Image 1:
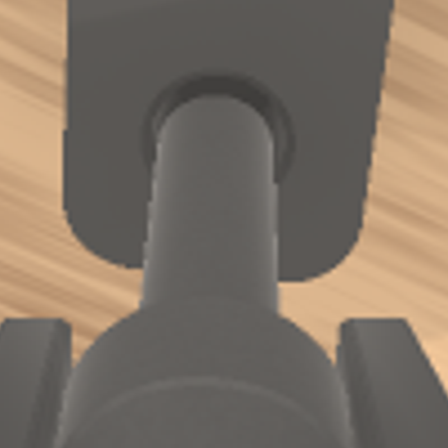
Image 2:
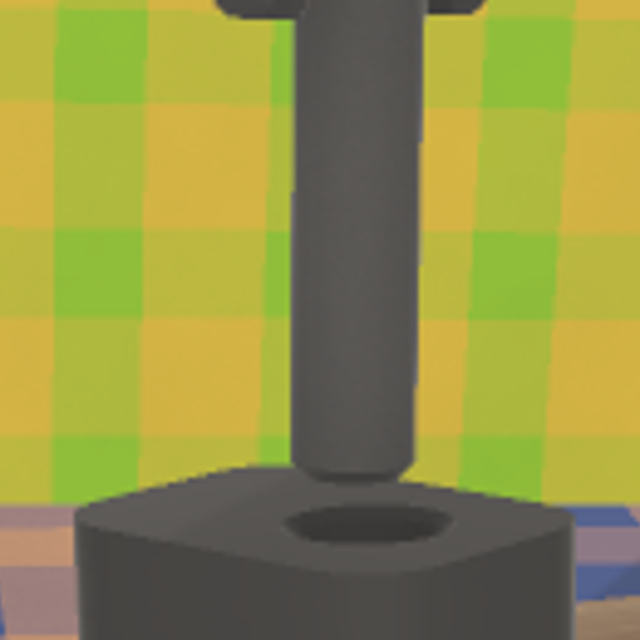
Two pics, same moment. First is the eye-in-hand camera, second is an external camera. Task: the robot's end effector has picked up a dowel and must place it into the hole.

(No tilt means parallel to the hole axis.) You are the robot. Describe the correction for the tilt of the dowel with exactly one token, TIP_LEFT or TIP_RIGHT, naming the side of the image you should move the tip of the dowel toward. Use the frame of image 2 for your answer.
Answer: TIP_RIGHT
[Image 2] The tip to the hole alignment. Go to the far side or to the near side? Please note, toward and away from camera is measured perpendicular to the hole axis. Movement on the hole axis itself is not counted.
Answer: near side
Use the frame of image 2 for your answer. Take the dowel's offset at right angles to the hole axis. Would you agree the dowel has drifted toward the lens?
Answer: No
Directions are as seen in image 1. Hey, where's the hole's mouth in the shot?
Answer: x=217, y=143
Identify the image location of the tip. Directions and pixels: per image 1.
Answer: x=215, y=144
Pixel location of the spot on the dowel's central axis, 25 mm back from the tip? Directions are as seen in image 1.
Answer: x=212, y=238
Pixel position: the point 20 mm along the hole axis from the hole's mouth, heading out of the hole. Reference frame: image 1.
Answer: x=208, y=211
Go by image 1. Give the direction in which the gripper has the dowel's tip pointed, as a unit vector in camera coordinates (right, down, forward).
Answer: [0.02, -0.53, 0.85]
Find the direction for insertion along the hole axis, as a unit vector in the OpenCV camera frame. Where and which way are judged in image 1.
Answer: [0.06, -0.51, 0.86]
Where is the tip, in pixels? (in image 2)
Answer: x=352, y=475
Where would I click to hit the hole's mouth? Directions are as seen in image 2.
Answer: x=368, y=523
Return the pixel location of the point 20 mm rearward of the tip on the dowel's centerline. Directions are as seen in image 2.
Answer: x=355, y=290
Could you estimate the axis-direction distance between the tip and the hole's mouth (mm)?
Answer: 5
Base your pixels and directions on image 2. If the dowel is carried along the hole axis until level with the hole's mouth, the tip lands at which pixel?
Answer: x=353, y=521
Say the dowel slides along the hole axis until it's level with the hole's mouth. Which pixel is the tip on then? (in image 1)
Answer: x=217, y=127
